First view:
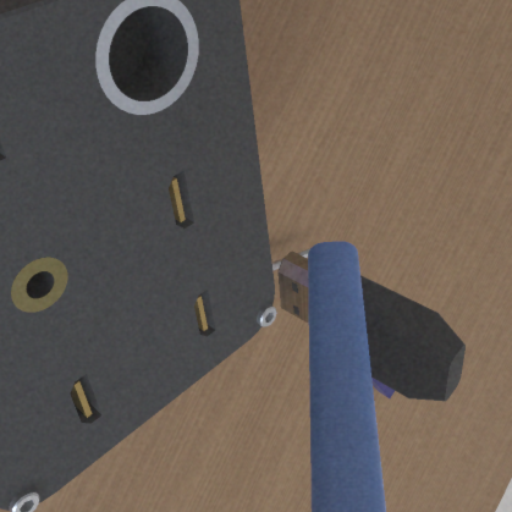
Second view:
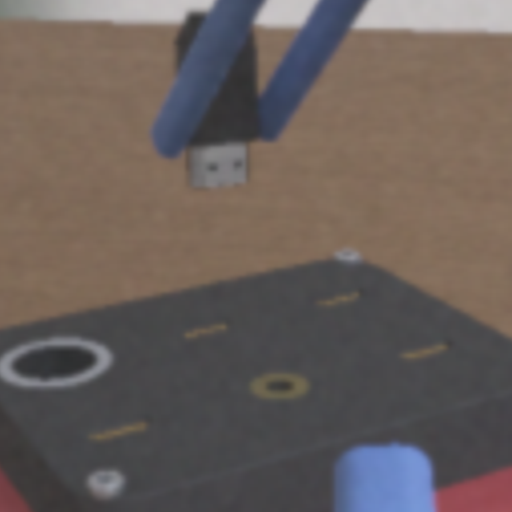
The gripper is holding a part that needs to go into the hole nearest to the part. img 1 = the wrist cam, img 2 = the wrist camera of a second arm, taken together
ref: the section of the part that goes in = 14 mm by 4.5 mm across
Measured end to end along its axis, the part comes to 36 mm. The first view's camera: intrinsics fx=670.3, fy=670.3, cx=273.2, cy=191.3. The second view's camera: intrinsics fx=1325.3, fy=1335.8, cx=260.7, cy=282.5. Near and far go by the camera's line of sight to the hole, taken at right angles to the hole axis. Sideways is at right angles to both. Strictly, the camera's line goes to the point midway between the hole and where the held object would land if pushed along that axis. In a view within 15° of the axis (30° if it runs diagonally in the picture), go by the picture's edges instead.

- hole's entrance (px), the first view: (180, 202)
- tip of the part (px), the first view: (285, 283)
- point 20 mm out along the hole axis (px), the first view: (241, 237)
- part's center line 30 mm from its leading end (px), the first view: (420, 355)
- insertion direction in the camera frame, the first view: [-0.70, -0.34, 0.62]
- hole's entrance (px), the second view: (203, 327)
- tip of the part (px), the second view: (221, 184)
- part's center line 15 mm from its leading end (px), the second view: (218, 114)
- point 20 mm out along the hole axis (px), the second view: (199, 242)
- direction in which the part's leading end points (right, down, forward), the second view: [0.03, 0.97, 0.26]
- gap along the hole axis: 32.0 mm
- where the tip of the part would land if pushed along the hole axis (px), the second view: (226, 322)
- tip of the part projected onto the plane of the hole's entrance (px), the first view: (184, 222)

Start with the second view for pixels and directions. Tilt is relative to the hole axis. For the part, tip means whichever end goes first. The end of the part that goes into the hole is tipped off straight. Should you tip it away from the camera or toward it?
away

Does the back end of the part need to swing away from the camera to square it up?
No

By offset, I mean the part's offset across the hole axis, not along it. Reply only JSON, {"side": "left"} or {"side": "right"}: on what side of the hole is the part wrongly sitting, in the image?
{"side": "right"}

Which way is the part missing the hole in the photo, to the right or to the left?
It's missing it to the right.

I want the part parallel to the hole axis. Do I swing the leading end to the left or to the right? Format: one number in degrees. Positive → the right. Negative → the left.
0

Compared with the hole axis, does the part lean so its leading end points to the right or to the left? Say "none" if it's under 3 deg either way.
none

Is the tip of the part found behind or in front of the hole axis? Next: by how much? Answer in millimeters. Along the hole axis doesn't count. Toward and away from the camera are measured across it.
behind, 2.3 mm

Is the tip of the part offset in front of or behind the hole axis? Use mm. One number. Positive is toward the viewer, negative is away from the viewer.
-2.3
